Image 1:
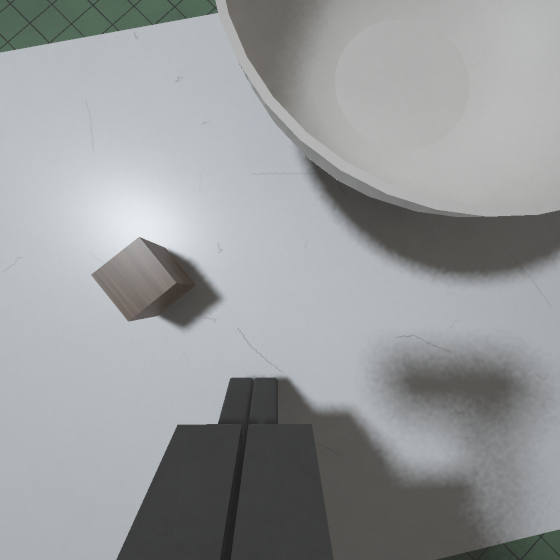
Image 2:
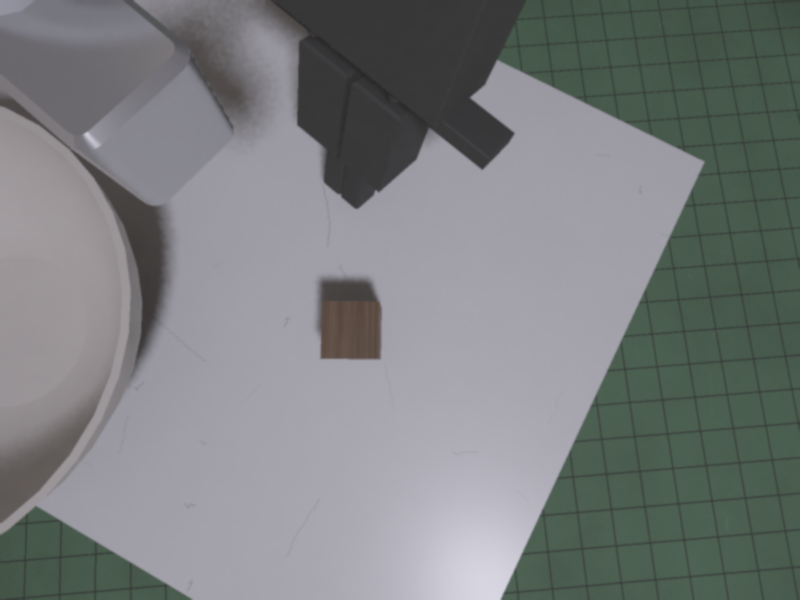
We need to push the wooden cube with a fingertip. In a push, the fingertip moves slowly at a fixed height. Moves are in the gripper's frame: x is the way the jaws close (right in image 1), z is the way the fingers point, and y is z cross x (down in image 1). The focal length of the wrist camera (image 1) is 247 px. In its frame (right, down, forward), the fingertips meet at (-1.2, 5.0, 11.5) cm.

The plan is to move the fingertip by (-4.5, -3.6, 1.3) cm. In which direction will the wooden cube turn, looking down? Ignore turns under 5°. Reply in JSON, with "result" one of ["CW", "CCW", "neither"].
{"result": "CW"}

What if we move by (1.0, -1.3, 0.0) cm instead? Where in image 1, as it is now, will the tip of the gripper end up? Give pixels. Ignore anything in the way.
(275, 363)

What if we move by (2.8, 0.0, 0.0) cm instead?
(313, 387)

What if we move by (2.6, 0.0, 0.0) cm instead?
(310, 387)

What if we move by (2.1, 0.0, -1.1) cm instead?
(300, 404)

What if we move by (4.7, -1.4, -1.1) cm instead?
(367, 376)
